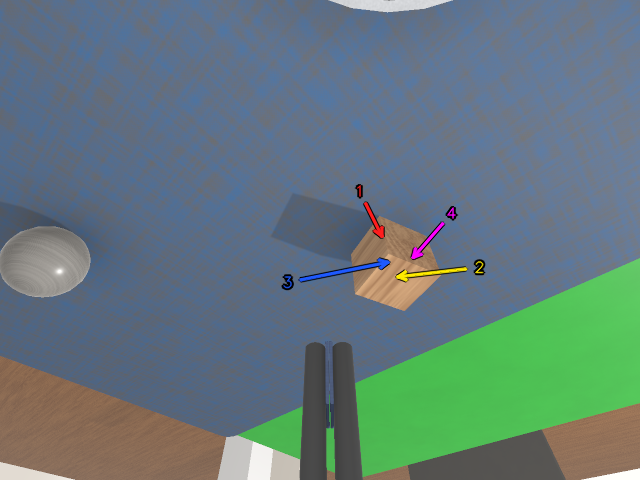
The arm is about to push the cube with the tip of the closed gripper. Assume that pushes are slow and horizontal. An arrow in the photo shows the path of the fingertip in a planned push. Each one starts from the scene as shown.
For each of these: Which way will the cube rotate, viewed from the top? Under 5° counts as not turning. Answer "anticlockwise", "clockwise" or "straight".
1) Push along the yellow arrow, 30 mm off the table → anticlockwise
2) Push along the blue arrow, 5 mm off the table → anticlockwise
